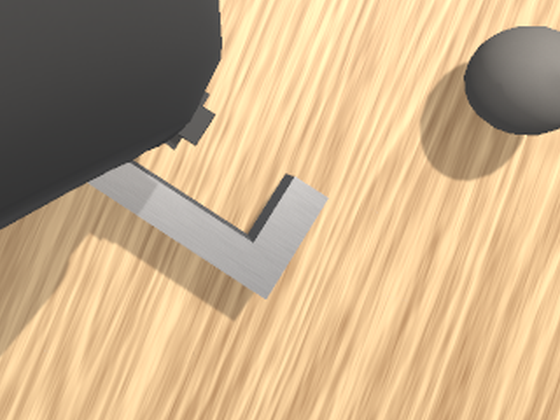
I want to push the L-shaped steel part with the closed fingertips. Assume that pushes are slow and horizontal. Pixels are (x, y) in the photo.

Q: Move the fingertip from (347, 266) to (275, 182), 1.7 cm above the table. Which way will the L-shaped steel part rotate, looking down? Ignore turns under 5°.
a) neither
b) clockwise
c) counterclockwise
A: c
